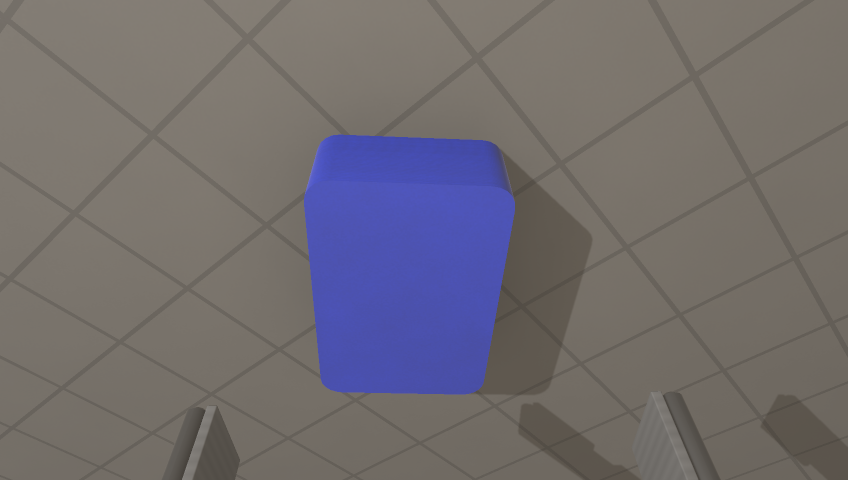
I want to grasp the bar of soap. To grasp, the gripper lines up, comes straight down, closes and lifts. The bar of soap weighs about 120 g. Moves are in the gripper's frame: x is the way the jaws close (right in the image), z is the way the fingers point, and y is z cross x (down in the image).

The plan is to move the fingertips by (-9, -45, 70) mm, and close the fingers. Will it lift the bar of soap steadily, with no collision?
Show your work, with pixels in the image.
Open fingertips: (222, 133) and (561, 120)
Their height above the table: 9 mm
Way in: clear.
The fingers overlap it by 18 mm from their tips.
They only catch its edge, so the first finger pushes it aside.
Answer: No.

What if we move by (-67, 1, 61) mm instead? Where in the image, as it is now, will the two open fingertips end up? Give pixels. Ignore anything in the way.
(77, 276) and (376, 265)

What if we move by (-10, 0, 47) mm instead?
(237, 298) and (558, 287)

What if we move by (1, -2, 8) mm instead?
(239, 402) and (634, 389)
